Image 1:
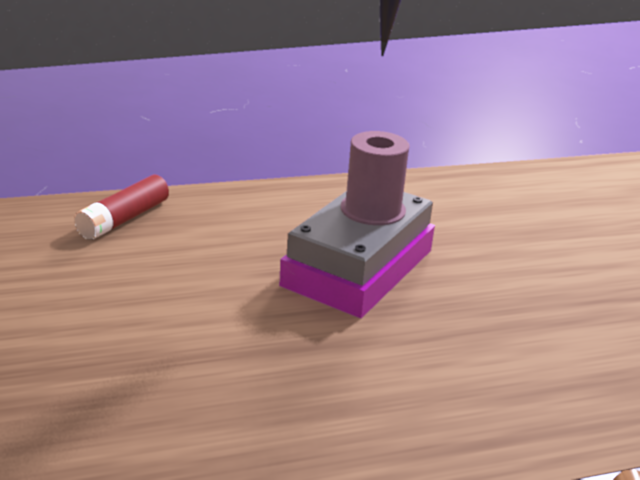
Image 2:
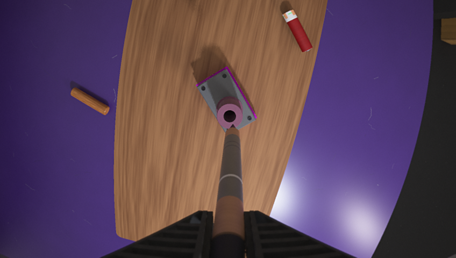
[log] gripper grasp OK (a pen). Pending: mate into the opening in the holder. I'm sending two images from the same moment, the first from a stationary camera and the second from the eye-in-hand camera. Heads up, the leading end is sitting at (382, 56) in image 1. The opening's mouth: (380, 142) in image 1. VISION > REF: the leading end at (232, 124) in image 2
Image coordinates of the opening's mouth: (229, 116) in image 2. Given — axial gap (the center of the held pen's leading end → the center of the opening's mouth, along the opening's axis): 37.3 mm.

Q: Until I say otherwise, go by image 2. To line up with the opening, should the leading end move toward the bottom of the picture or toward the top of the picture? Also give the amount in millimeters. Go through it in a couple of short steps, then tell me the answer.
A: Leading end at (232, 124), opening at (229, 116)
Gap along the axis ≈ 37.3 mm
Pushed straight in, it lands at (232, 114)
Its miss has a component of 1.9 px toward the top of the picture
Scale that way ≈ 1.02 px/mm
Offset = 1.9 / 1.02 = 1.9 mm
Answer: down, 1.9 mm
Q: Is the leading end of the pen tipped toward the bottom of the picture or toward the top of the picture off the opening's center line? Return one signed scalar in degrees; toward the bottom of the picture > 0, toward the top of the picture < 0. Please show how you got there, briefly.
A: Leading end at (232, 124)
50 mm back along its center line: (232, 148)
If it were straight, that would be at (234, 146)
The difference has a component of 1.6 px toward the bottom of the picture
At about 1.53 px/mm, that's 1.6 / 1.53 = 1.0 mm
Its tail end leans asin(1.0 / 50) = 1° that way, so its leading end points toward the top of the picture
Answer: -1
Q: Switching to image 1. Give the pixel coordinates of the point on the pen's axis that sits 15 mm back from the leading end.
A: (387, 19)
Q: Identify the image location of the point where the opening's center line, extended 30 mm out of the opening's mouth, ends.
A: (387, 74)
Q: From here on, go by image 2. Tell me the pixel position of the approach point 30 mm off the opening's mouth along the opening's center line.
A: (229, 124)
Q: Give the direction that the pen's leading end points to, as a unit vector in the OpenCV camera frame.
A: [0.03, -0.32, 0.95]
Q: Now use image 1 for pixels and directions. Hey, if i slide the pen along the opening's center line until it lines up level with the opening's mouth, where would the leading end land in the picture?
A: (373, 140)
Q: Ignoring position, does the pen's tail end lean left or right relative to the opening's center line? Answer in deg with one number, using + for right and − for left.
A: +2
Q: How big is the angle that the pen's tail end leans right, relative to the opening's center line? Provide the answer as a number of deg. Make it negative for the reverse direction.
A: +2
